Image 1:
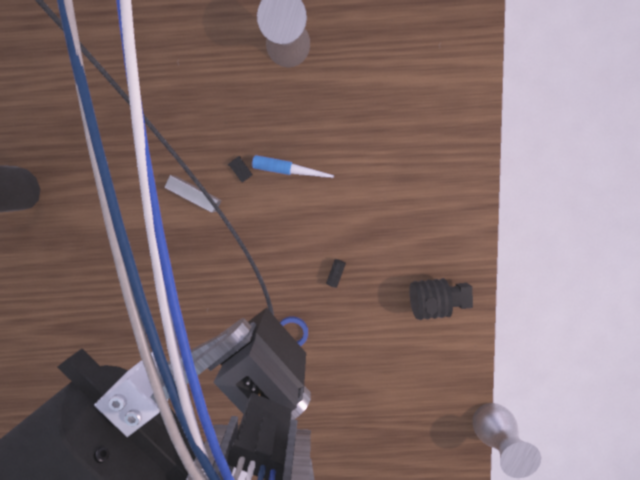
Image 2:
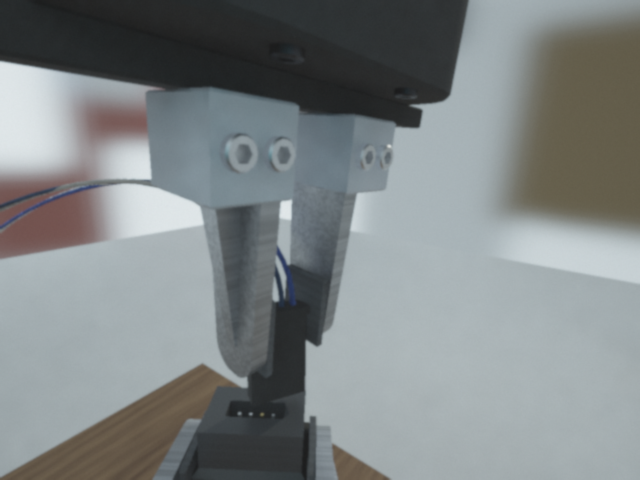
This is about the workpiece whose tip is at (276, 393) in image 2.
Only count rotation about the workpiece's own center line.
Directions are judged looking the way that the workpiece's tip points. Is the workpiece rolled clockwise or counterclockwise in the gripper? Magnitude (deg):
Clockwise, 22 degrees
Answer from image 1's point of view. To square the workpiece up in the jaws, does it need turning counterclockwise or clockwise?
Counterclockwise
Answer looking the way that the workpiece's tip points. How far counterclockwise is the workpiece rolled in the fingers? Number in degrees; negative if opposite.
-22
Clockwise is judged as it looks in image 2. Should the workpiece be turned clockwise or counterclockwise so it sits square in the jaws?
Counterclockwise
